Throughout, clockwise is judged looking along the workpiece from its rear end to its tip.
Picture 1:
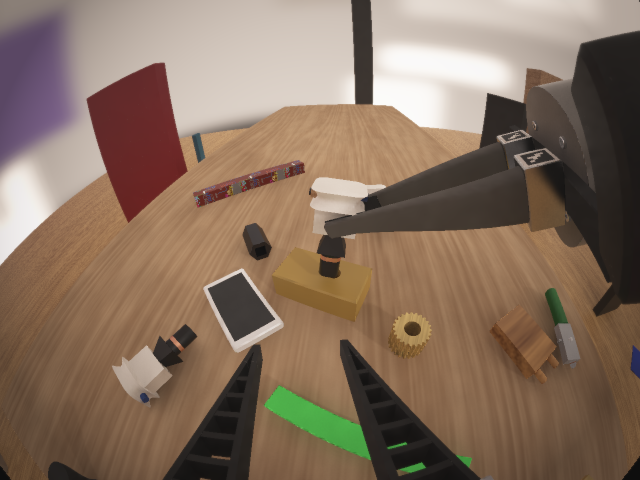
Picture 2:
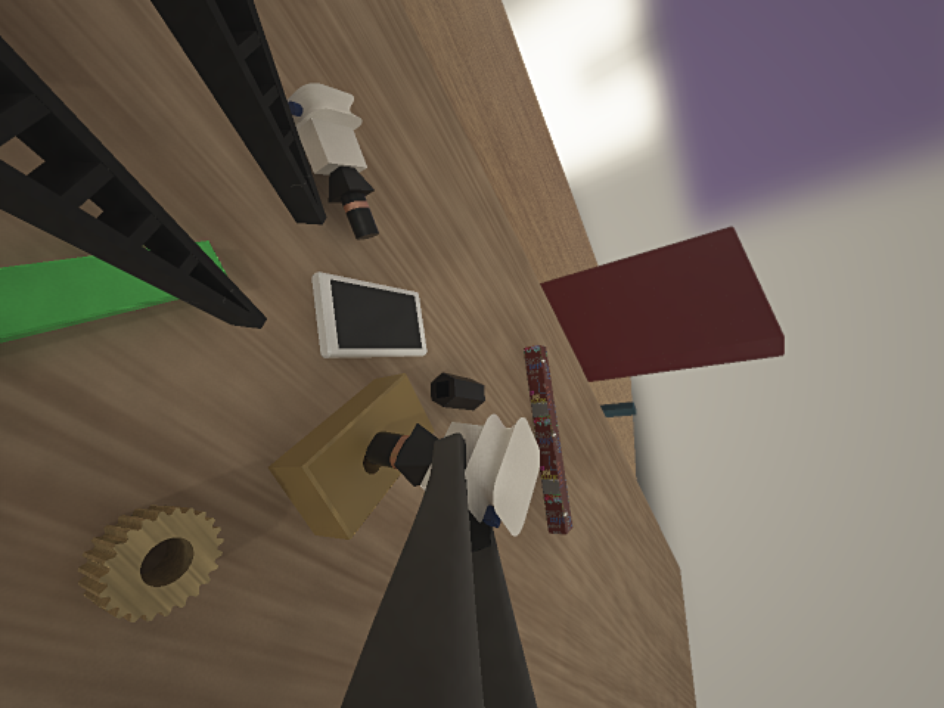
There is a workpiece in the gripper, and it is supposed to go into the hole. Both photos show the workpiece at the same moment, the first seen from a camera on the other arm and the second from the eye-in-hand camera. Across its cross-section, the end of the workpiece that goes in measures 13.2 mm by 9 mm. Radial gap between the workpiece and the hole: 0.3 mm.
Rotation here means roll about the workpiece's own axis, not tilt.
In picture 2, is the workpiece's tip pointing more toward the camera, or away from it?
Away
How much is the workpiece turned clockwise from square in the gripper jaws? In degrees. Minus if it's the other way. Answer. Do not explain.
-17
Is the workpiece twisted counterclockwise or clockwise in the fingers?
Counterclockwise
